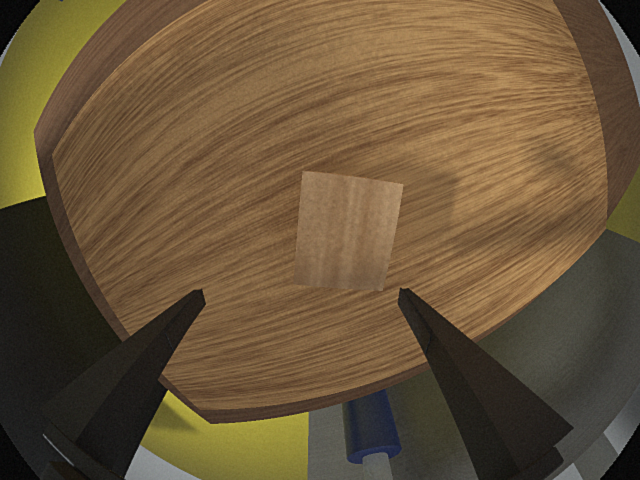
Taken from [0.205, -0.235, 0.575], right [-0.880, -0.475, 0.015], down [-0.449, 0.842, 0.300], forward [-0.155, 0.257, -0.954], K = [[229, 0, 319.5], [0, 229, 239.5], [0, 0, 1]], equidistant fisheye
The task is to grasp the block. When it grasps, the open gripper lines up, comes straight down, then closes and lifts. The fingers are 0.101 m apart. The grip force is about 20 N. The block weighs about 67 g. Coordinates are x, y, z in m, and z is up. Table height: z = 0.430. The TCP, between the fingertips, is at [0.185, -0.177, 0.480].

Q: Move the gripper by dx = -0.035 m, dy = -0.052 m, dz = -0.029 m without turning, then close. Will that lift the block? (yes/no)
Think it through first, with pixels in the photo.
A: Open fingertips: [309, 227] and [465, 227]
Their height above the table: 0.021 m
Way in: a finger hits the block at [306, 233].
Answer: no

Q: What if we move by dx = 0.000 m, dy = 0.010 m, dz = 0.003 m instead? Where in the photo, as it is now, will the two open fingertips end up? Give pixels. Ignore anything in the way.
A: [198, 311] and [389, 313]

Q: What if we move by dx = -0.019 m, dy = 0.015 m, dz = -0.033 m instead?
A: [243, 300] and [391, 297]

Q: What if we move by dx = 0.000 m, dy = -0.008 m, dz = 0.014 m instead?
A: [196, 298] and [418, 297]

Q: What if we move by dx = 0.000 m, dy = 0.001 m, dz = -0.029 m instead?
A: [222, 274] and [383, 272]

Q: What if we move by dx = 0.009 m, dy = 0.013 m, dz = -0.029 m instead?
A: [205, 282] and [360, 282]

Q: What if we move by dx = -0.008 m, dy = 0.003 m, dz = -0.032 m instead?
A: [233, 279] and [389, 277]

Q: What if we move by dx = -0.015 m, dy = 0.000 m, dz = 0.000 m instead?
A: [229, 309] and [419, 305]

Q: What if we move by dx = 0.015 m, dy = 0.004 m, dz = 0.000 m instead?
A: [179, 288] and [370, 290]
